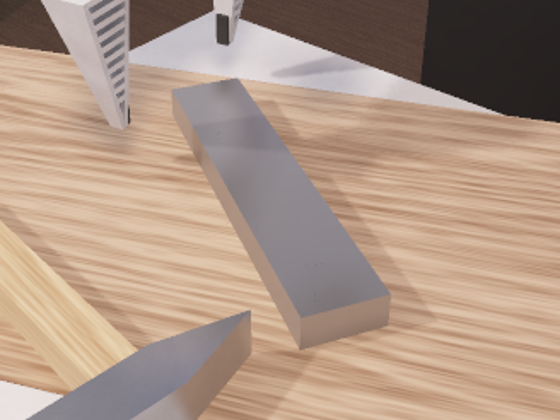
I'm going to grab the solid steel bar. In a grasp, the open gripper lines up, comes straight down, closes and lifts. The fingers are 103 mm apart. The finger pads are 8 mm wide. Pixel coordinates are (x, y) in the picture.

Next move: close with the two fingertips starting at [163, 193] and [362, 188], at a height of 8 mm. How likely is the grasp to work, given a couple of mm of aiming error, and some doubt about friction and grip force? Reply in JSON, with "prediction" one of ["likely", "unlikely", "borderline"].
{"prediction": "borderline"}
